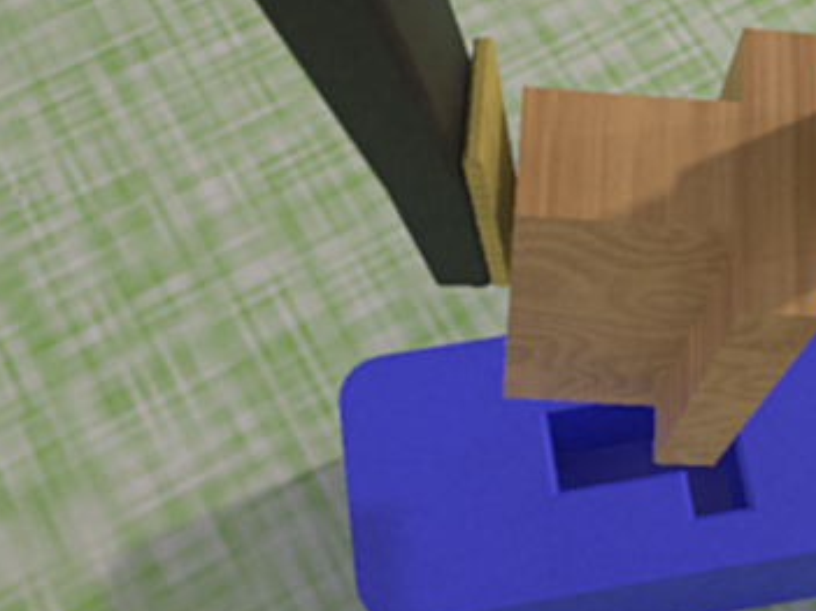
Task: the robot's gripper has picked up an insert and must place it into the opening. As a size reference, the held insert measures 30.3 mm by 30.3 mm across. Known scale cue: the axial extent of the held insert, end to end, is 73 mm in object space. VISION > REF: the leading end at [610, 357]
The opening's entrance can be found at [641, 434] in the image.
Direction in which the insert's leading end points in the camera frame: [-0.13, 0.31, 0.94]
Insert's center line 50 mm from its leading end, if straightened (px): [599, 198]
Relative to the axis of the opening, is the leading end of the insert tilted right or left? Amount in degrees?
Left, 6 degrees
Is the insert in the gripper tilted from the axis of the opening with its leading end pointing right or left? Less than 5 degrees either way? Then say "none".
Left
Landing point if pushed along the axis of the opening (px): [616, 446]
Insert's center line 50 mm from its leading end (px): [648, 241]
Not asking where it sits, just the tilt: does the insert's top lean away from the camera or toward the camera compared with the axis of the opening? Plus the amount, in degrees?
Toward, 6 degrees
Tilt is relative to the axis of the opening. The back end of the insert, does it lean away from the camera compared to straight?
No
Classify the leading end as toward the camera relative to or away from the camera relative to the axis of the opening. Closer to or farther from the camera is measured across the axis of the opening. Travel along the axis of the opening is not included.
Toward
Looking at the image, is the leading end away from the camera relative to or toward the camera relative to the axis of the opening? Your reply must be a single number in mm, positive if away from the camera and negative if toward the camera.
-2
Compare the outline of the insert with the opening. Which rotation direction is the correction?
Counterclockwise
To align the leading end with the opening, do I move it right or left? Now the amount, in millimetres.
Right, 4 mm
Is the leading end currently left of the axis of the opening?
Yes
